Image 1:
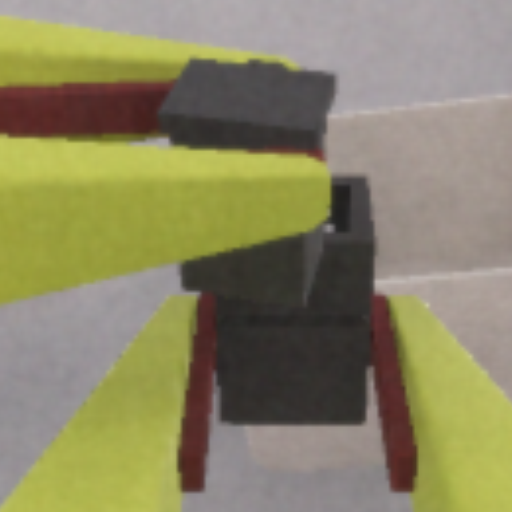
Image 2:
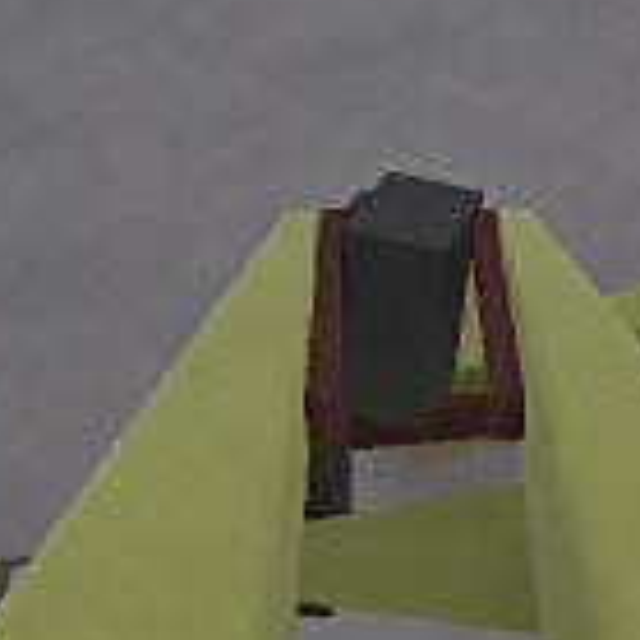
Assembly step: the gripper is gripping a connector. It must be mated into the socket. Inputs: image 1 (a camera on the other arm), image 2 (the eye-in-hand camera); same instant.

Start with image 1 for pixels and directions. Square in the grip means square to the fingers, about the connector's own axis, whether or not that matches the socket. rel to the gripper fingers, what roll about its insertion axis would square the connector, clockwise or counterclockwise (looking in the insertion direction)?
counterclockwise
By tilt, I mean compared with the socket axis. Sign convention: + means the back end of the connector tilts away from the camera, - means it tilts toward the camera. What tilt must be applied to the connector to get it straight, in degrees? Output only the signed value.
+5
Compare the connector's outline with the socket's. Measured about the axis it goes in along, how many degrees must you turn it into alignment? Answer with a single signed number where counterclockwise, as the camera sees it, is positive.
+13 degrees
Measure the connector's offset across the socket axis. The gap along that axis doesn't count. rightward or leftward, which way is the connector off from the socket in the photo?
leftward
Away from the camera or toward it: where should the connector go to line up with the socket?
Away from it
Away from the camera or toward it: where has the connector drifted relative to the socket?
Toward it
